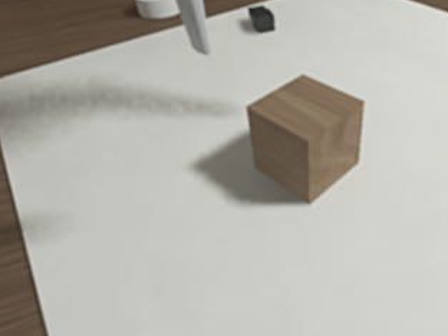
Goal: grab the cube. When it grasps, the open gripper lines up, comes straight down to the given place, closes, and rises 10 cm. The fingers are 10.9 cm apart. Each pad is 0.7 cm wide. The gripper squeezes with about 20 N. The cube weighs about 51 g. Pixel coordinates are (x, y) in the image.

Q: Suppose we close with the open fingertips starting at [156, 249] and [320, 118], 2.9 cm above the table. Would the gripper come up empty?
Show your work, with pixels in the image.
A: Way in: a finger hits the cube at [327, 95].
Answer: Yes.
